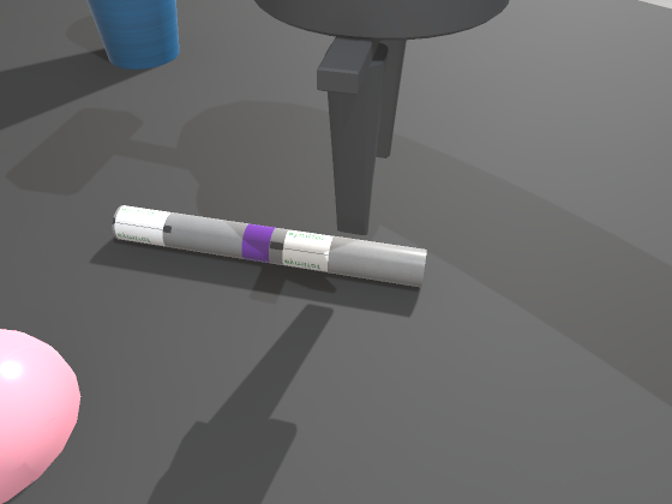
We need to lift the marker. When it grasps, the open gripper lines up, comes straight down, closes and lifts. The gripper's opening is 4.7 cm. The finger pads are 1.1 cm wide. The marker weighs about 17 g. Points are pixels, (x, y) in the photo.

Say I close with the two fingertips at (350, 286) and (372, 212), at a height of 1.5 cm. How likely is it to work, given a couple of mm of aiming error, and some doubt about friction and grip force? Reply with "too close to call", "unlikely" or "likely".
unlikely
